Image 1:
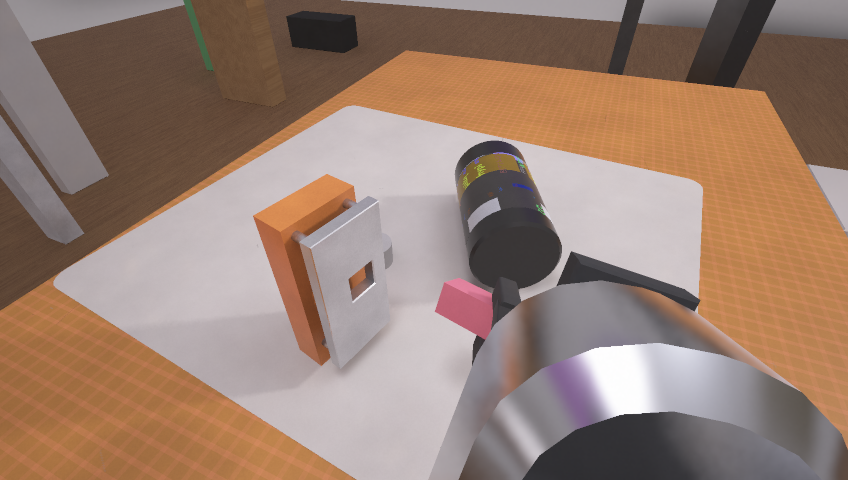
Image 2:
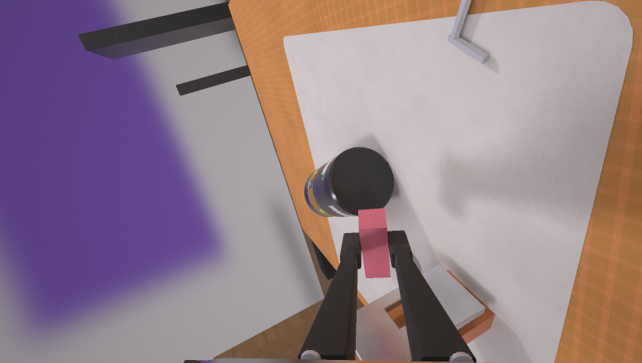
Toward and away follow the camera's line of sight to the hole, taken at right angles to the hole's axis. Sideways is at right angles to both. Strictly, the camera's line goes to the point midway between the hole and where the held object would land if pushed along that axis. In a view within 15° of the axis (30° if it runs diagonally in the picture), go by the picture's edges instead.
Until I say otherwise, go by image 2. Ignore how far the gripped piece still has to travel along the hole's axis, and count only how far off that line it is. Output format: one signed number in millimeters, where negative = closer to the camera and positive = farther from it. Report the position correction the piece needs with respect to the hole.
-2
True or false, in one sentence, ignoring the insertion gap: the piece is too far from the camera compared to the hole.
True, it is too far from the camera.
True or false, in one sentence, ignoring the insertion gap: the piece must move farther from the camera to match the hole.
False, it must not move farther from the camera.
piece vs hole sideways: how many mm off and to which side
14 mm, left
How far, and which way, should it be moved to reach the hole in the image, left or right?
14 mm right
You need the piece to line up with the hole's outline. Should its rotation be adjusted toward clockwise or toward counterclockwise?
It should be adjusted toward counterclockwise.
